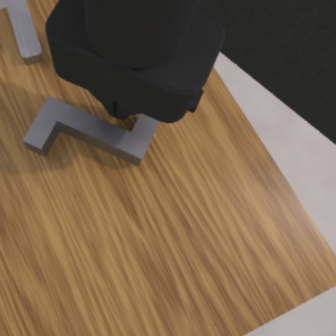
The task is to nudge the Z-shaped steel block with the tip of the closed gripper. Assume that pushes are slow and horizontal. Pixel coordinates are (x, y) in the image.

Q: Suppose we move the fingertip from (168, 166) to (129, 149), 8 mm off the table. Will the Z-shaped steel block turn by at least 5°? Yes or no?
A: No
